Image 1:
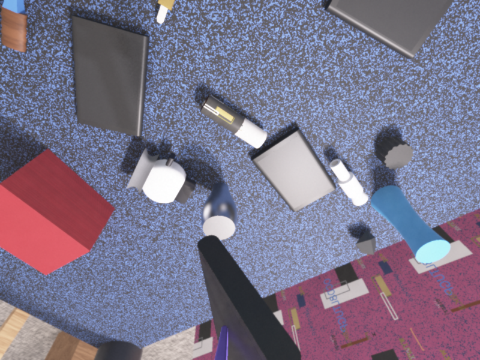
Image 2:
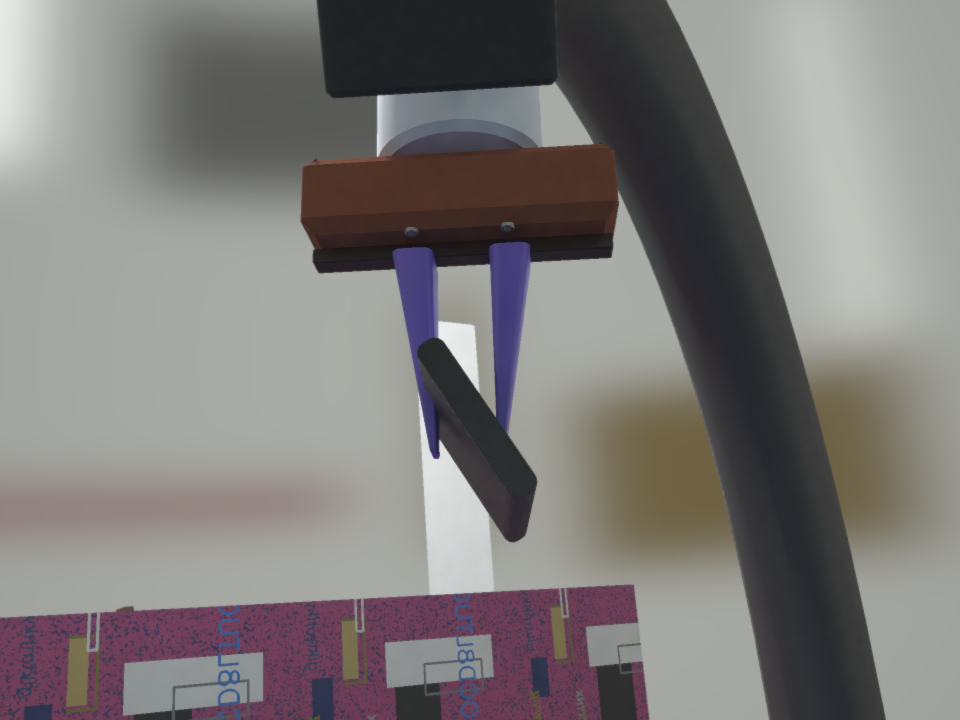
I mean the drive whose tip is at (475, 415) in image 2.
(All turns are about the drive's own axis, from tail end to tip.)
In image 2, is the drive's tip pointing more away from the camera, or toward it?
toward

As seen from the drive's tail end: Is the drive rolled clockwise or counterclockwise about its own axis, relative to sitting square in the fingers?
clockwise

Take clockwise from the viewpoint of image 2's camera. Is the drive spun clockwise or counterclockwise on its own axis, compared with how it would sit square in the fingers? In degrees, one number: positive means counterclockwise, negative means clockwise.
31
